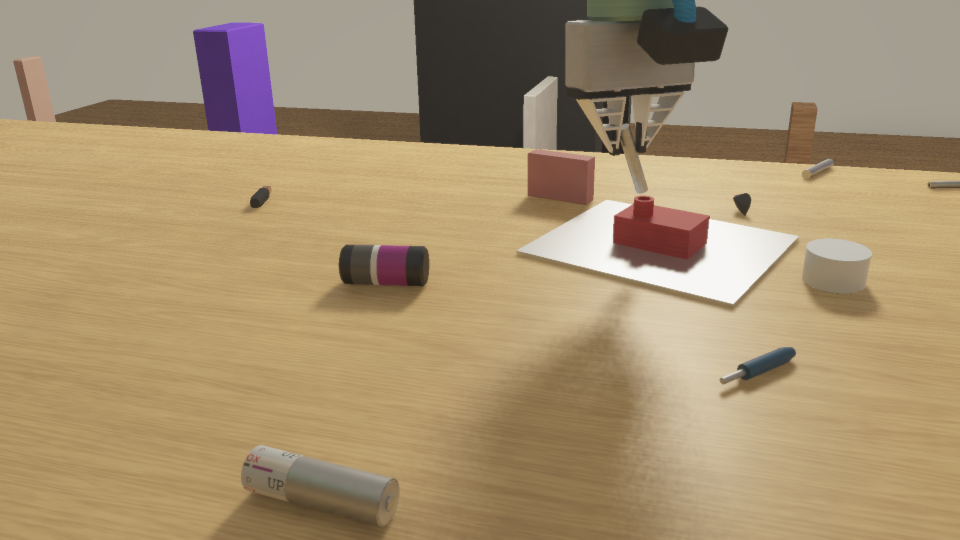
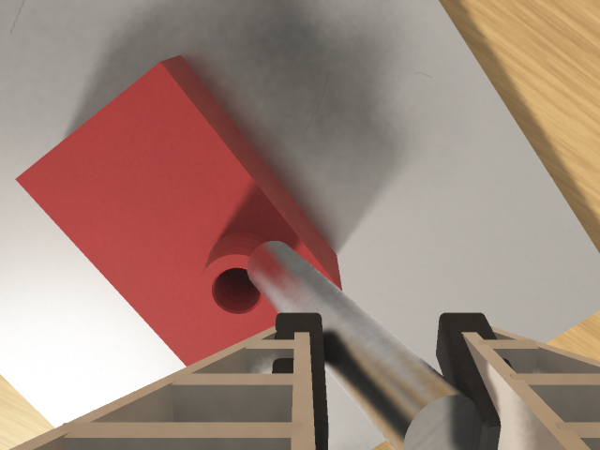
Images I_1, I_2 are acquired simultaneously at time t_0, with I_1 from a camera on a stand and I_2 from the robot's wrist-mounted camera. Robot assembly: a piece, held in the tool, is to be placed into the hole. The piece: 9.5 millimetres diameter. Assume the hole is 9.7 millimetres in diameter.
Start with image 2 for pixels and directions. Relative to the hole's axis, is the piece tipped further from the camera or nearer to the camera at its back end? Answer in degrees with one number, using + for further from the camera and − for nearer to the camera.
-6
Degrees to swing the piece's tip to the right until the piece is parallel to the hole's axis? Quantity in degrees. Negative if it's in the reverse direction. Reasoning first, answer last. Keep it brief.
Tip at [271, 265]
50 mm back along its center line: [416, 409]
If it were straight, that would be at [252, 440]
The difference has a component of 158.9 px to the right
At about 9.04 px/mm, that's 158.9 / 9.04 = 17.6 mm
Its back end leans asin(17.6 / 50) = 21° that way, so its tip points to the left
Answer: 21
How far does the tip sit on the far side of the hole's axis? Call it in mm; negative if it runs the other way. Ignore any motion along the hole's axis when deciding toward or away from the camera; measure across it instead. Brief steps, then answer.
Image 2: tip at [271, 265], hole at [237, 290]
Image 1: tip at [642, 190], hole at [644, 198]
Let g be the gap along the axis, d the offset away from image 2's camera, and s the offset to the right in image 2
s ≈ 5.7 mm
In image 2 it looks -5.7 mm out along the axis: 0.42 g + 0.91 d - 0.05 s = -5.7
In image 1 it looks 6.2 mm out along the axis: 0.95 g + 0.29 d - 0.1 s = 6.2
Solving: g = 10.4 mm, d = -10.8 mm
Answer: -10.8
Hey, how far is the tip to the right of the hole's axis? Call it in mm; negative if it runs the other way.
5.7
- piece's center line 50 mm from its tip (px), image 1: [624, 133]
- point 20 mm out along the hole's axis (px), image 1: [645, 174]
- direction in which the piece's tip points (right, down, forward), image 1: [0.36, 0.80, 0.49]
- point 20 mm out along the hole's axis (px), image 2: [226, 338]
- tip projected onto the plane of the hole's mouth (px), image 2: [274, 245]
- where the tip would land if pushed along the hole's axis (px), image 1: [641, 203]
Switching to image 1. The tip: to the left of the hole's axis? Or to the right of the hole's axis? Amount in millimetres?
left, 1.9 mm
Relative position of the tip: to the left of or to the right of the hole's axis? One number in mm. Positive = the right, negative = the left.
-1.9
